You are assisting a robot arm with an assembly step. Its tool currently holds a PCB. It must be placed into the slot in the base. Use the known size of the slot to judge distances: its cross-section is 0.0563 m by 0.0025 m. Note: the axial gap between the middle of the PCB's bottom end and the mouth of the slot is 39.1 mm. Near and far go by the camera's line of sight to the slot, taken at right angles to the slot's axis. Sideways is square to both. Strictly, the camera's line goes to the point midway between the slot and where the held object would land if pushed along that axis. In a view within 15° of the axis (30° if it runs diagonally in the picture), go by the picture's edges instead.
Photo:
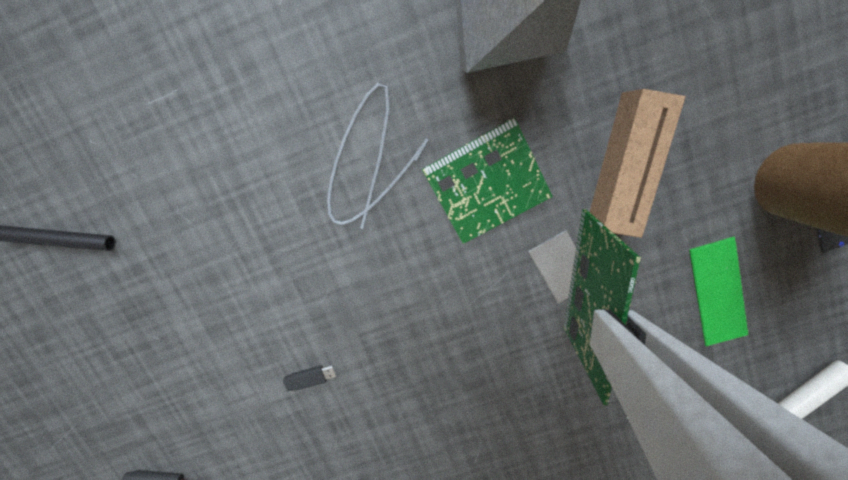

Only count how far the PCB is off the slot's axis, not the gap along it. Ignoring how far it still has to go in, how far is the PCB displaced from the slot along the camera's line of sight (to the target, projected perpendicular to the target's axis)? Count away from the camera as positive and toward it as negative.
-24.6 mm

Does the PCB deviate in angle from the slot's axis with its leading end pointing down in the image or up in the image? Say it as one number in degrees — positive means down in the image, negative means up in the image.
-6

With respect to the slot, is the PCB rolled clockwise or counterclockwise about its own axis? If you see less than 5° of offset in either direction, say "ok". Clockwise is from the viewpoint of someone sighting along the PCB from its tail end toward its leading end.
counterclockwise

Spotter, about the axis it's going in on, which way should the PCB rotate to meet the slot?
Clockwise
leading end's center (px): (573, 271)
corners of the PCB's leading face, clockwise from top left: (581, 210), (585, 210), (567, 326), (563, 325)
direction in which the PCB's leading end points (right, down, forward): [0.02, -0.37, 0.93]
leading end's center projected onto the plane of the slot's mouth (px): (548, 246)
